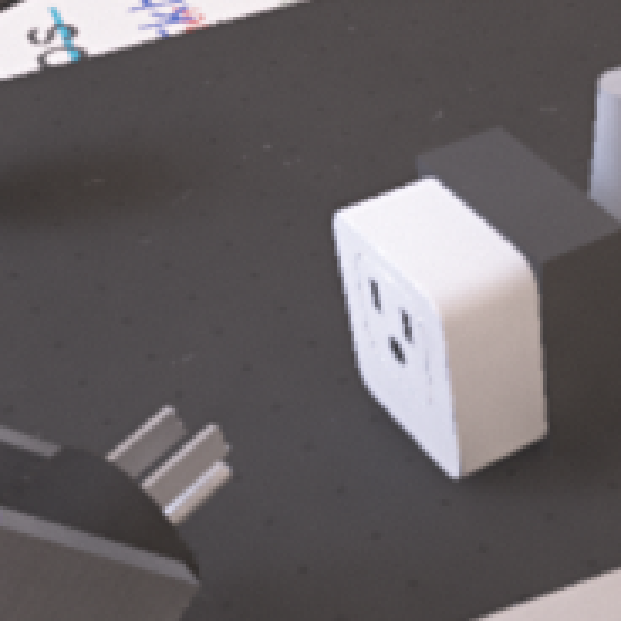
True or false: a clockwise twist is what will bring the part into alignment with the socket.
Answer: True

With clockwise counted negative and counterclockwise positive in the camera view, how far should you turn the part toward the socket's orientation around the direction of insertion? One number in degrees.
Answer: -9°

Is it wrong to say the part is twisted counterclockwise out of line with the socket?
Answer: No

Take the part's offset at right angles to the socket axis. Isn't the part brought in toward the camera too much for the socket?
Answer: Yes

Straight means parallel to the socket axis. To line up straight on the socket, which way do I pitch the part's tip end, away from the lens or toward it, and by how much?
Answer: Toward the lens, 8°

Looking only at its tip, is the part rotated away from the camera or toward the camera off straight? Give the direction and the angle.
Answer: Away from the camera, 8°

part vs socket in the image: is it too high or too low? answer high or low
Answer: low

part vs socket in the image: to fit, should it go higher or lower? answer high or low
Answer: high

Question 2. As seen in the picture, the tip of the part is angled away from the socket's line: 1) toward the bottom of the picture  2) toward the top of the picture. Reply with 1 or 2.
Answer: 2
